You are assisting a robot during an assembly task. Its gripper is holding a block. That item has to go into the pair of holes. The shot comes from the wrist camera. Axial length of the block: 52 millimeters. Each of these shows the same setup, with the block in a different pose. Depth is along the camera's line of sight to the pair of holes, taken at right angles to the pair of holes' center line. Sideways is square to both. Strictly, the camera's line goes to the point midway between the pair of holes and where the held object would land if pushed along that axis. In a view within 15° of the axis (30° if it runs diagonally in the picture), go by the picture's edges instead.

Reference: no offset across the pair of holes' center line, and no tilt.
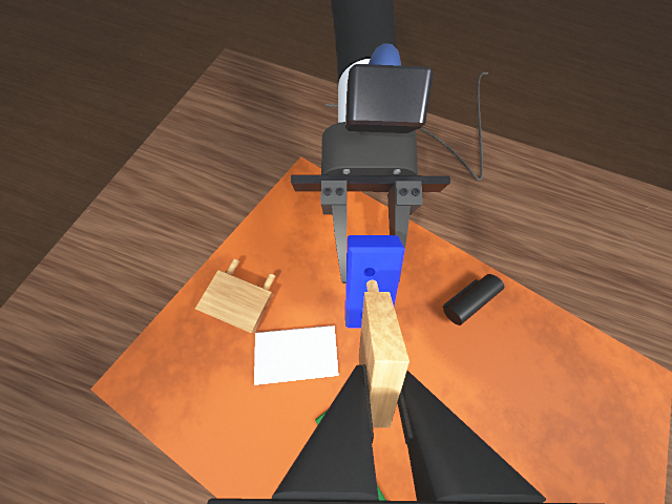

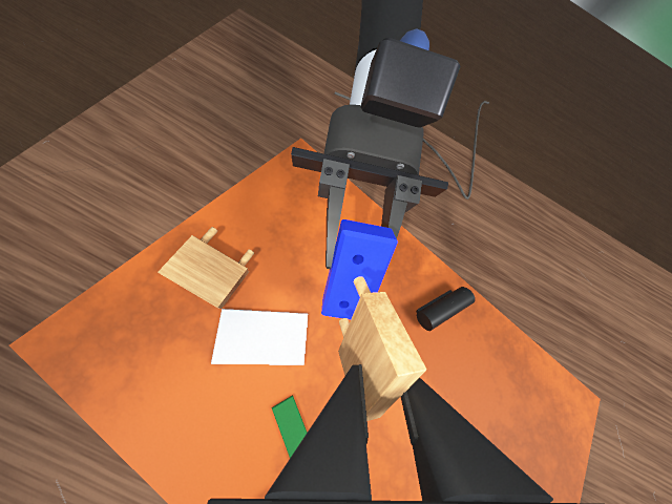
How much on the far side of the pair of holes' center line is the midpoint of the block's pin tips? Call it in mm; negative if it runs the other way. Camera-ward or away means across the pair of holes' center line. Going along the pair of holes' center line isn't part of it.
2.8

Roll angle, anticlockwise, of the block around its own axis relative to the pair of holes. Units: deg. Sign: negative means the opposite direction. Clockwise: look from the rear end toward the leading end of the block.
1

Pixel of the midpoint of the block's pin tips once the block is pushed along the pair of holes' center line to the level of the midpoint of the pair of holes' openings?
(349, 287)

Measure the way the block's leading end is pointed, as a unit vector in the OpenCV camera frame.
[-0.25, -0.64, 0.73]

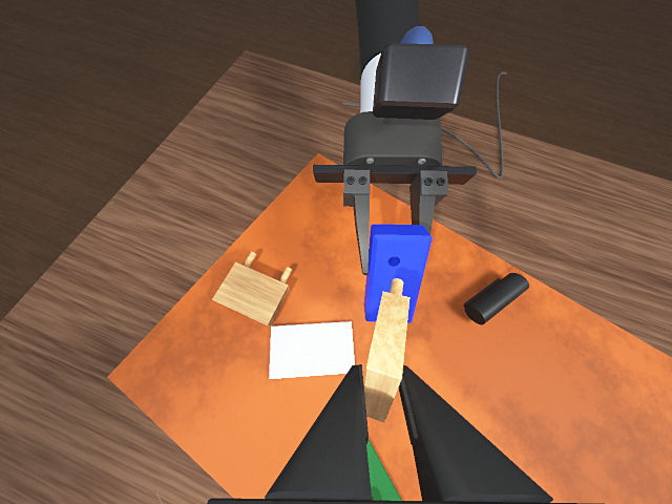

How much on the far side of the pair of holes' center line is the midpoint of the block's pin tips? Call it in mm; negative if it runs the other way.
2.5

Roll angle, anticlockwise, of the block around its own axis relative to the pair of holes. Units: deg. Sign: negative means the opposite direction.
0

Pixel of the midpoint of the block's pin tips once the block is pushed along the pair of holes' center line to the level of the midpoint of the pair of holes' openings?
(389, 289)

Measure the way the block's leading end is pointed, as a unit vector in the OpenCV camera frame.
[0.31, -0.61, 0.73]

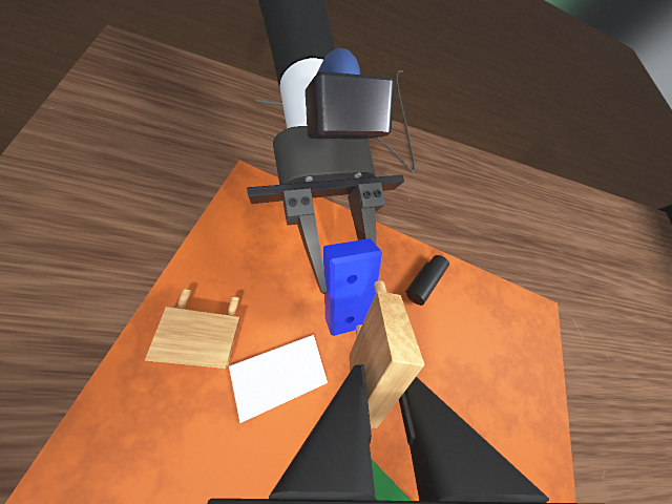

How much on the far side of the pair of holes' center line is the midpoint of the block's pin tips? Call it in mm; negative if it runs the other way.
-1.4

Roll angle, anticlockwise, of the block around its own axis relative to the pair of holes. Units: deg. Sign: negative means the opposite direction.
-13

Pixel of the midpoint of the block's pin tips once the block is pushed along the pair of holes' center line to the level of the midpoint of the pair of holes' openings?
(361, 293)

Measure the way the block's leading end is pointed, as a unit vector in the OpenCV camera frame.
[0.01, -0.52, 0.85]

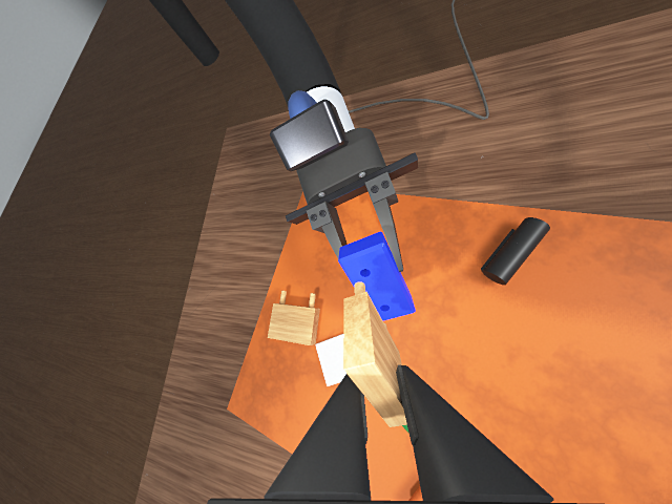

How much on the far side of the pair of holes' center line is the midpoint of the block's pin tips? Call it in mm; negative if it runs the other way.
-10.2

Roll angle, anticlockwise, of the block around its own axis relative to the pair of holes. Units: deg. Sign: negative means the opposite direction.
-2

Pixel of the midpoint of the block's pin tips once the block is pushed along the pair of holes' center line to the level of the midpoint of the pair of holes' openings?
(369, 280)

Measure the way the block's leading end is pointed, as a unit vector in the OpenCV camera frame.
[0.04, -0.54, 0.84]

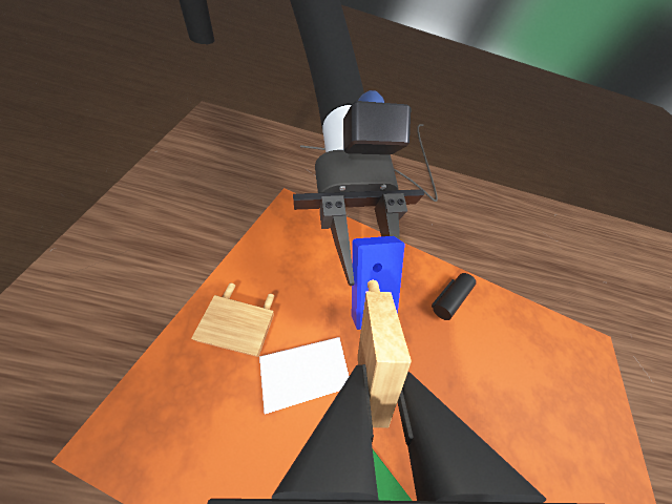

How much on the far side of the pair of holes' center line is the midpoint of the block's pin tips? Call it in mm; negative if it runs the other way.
-9.1

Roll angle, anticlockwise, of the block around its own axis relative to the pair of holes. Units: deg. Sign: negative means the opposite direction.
-2

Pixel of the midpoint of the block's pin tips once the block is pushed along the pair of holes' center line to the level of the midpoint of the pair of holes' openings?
(358, 289)

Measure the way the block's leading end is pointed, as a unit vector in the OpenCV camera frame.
[0.01, -0.52, 0.85]

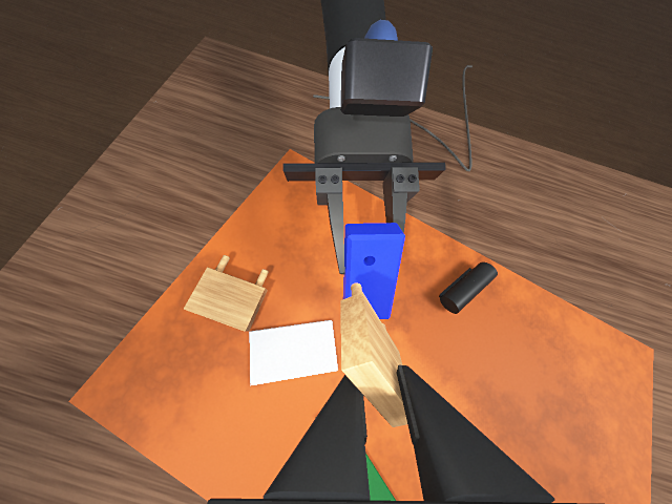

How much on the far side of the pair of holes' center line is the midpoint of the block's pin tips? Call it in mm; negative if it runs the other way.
7.8

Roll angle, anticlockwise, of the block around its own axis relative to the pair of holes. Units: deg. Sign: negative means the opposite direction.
28

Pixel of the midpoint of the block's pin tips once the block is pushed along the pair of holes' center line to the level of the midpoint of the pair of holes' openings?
(366, 294)

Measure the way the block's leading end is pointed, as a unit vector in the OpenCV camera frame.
[0.01, -0.52, 0.85]

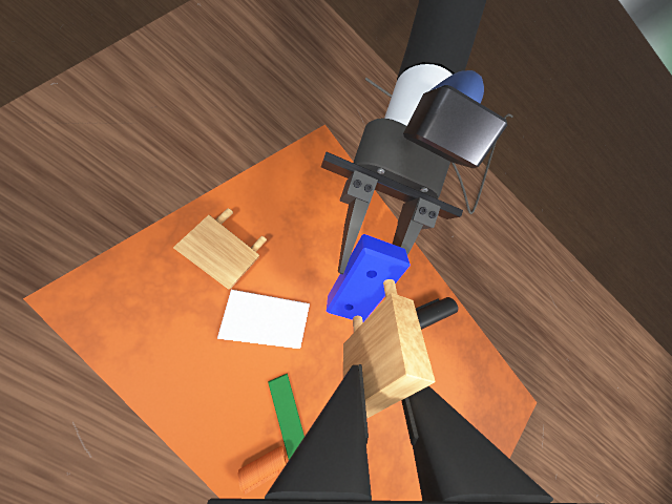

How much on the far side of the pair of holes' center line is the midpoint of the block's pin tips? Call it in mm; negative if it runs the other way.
-11.7

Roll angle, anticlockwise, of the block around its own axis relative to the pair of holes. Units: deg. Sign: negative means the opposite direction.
-3

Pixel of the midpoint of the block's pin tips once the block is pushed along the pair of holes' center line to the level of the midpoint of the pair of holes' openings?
(369, 279)

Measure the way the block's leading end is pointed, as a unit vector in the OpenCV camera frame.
[0.05, -0.63, 0.78]
